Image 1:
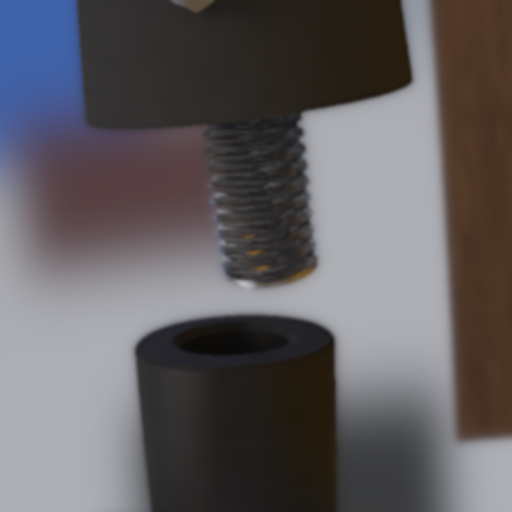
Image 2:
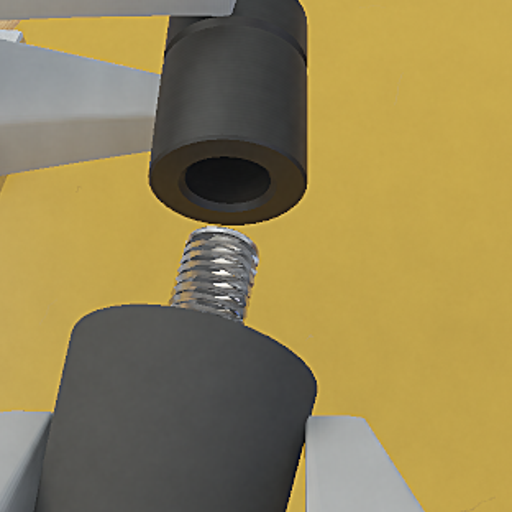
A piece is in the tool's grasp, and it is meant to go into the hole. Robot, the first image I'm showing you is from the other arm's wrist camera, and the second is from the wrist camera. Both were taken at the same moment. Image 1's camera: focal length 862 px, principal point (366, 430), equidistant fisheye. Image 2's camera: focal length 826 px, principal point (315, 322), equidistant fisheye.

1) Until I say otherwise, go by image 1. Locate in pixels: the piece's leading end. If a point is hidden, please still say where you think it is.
(270, 271)
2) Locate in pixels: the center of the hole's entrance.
(234, 337)
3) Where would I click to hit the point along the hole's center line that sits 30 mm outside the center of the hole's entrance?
(225, 38)
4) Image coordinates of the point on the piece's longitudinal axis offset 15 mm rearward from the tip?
(252, 123)
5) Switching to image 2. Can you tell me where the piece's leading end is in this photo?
(223, 246)
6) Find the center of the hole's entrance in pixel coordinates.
(227, 185)
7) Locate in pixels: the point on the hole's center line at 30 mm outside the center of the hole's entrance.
(216, 407)
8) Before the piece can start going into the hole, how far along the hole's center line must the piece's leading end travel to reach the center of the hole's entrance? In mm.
6.8 mm
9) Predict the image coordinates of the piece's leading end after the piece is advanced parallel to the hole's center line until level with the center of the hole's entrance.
(226, 202)
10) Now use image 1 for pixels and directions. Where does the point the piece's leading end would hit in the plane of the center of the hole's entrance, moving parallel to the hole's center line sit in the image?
(272, 338)
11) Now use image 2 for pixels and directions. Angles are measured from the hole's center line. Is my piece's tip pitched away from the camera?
Yes.
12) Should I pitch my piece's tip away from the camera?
No.
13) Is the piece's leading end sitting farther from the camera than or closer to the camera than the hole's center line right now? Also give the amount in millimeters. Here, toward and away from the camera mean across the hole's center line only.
4.0 mm farther
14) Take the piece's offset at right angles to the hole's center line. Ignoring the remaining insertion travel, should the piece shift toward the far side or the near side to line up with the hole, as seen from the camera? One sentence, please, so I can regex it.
It should shift toward the near side.
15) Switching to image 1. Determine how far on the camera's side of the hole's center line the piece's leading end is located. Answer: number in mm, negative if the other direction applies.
+1.0
